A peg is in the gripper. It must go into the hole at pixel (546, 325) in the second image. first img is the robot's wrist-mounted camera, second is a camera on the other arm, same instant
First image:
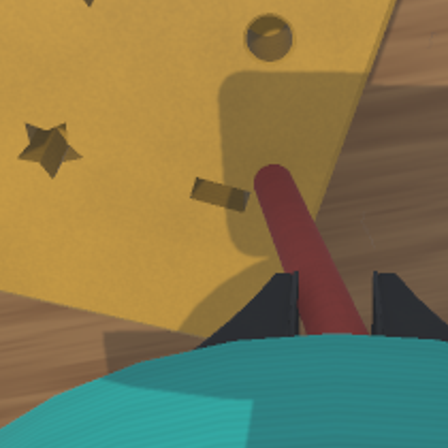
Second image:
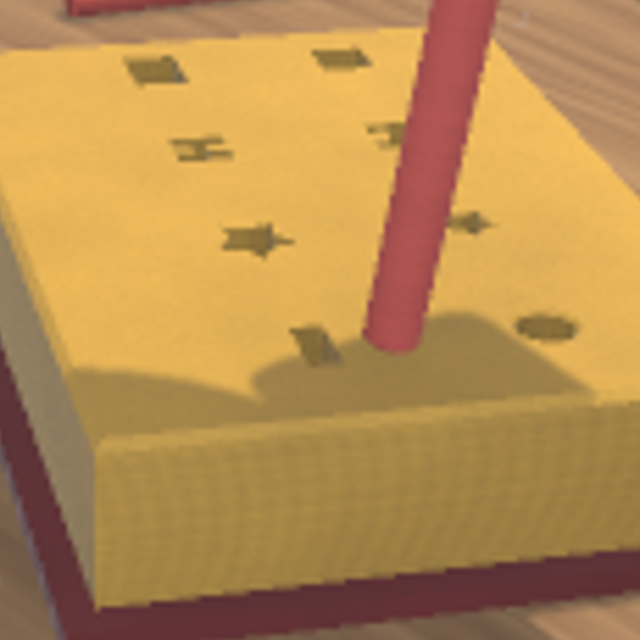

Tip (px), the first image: (272, 182)
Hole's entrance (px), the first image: (269, 39)
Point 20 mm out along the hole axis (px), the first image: (274, 75)
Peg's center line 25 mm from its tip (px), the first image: (296, 237)
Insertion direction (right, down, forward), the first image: [-0.13, -0.47, 0.88]
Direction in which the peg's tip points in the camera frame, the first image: [-0.23, -0.40, 0.89]
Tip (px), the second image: (390, 339)
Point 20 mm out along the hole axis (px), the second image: (568, 164)
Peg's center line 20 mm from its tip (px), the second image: (426, 176)
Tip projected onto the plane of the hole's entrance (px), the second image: (387, 370)
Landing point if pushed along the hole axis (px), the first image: (272, 173)
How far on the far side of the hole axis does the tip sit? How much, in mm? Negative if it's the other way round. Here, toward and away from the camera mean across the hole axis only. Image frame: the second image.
-15.3
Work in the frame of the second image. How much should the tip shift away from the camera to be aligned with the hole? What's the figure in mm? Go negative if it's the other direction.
15.3
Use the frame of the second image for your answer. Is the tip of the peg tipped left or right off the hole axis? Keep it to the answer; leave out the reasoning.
Left
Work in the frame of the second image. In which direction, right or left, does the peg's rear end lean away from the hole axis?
Right
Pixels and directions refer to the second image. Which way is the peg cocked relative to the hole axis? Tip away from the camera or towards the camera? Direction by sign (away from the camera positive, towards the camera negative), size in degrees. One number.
2
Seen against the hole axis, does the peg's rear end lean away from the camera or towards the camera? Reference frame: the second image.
Towards
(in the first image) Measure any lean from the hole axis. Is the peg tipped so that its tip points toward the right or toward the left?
Its tip points toward the left.
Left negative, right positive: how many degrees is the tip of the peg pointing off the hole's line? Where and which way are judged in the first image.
-6°
